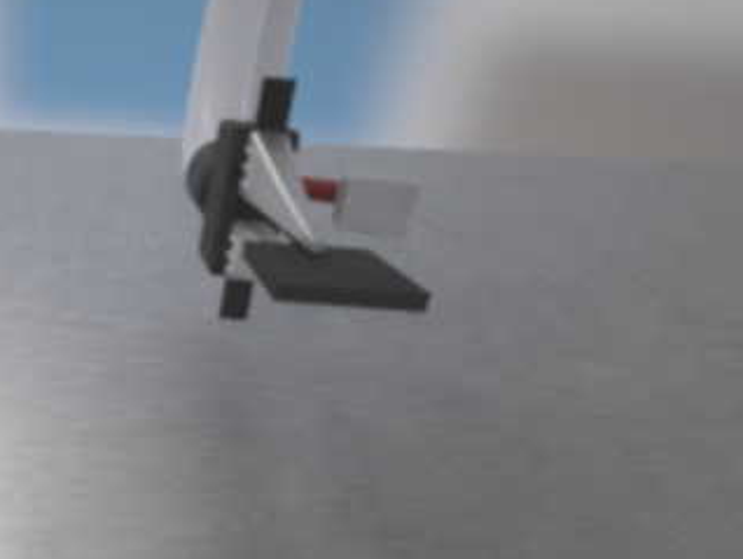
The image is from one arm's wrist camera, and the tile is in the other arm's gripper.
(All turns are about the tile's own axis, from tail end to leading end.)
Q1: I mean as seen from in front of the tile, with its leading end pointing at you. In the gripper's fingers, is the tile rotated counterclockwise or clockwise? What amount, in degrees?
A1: 0 deg

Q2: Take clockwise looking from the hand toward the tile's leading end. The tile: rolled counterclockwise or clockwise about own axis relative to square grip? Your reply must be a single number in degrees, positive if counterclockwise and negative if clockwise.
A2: 0

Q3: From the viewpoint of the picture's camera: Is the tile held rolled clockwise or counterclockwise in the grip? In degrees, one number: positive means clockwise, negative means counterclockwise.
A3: 0
